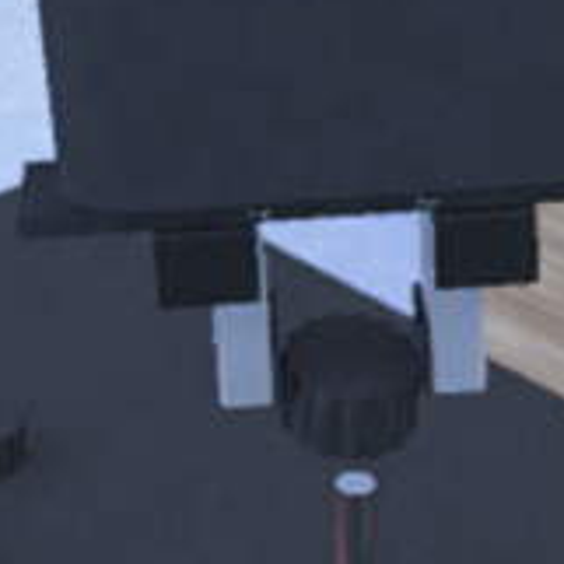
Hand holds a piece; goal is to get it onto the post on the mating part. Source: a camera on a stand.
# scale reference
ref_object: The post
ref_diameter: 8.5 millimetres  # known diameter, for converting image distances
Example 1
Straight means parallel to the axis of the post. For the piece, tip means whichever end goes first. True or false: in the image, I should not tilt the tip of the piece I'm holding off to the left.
True
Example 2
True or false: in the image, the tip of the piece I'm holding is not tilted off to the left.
False
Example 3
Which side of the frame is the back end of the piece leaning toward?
Right
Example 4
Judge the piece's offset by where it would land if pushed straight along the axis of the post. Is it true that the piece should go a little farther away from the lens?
No
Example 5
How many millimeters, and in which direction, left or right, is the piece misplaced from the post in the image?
2.1 mm, left
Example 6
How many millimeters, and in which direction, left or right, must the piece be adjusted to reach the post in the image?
2.1 mm, right
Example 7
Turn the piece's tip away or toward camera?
toward
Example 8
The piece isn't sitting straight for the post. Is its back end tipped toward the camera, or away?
Toward
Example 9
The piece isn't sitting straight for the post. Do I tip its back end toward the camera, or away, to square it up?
Away
